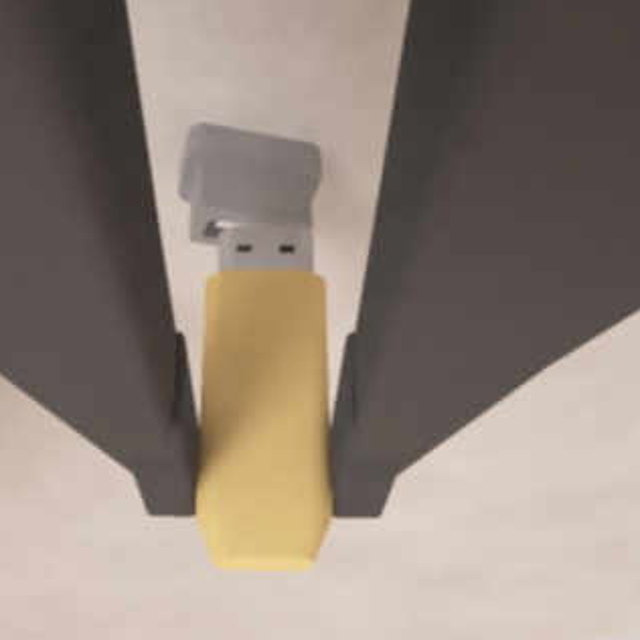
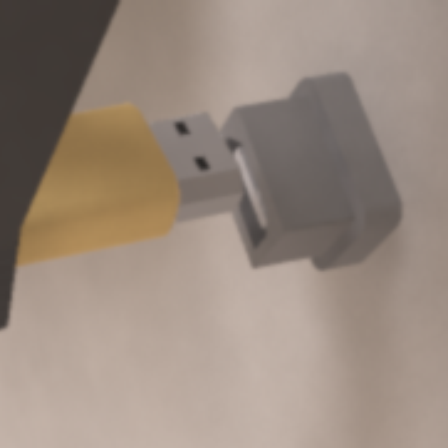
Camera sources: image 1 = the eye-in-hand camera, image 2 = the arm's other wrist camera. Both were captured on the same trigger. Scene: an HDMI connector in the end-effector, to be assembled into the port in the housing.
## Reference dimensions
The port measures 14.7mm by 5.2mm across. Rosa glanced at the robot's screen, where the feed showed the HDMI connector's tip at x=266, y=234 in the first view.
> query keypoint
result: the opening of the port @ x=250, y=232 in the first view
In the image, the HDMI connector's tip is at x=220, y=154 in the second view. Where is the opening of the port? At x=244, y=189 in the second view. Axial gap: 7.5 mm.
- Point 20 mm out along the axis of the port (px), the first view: x=252, y=337
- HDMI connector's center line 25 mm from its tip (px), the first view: x=264, y=383
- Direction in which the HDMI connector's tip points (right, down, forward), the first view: [0.02, -0.92, 0.39]
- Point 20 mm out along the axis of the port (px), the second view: x=101, y=215
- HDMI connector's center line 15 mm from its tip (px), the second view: x=102, y=178
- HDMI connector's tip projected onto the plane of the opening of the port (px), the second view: x=276, y=144
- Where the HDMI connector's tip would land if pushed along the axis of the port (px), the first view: x=264, y=194
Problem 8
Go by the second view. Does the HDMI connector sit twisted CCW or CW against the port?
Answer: It sits twisted 15° CCW.
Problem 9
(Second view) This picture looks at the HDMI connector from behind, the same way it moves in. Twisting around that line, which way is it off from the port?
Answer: Counterclockwise.
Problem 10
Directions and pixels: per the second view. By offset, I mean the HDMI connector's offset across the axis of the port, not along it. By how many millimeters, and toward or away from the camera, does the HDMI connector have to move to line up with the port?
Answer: 8 mm away from the camera.
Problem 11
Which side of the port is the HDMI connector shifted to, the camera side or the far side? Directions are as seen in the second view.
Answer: The camera side, 8 mm.
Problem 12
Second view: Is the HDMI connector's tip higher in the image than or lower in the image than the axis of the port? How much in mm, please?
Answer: Higher, 4 mm
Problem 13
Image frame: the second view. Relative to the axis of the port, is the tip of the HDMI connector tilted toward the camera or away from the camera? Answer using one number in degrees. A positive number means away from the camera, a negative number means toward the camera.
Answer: -3
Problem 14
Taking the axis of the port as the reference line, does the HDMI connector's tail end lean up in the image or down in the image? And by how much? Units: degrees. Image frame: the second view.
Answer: Down, 1°
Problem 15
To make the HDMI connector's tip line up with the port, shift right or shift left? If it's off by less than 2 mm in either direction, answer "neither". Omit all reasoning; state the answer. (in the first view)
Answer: Left
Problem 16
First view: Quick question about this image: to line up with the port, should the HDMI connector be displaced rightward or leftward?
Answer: It should be displaced leftward.
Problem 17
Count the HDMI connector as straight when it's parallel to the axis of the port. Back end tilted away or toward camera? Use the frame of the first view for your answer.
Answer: away
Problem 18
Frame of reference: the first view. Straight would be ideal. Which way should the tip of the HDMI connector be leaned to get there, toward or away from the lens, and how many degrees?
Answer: Away from the lens, 3°
